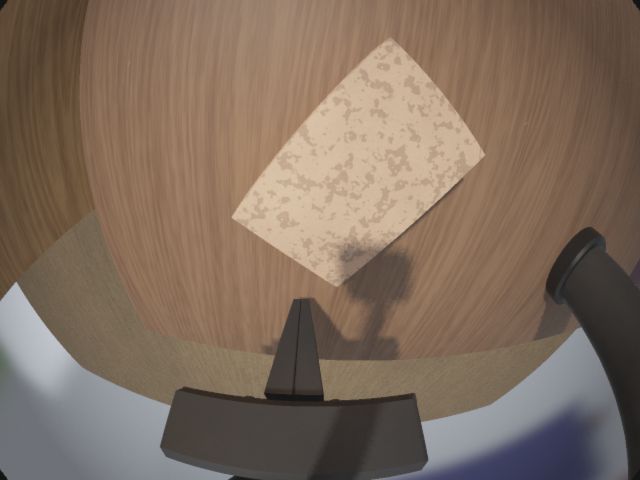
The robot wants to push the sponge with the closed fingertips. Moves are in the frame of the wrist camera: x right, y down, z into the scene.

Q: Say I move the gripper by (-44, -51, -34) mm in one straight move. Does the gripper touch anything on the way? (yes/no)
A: no
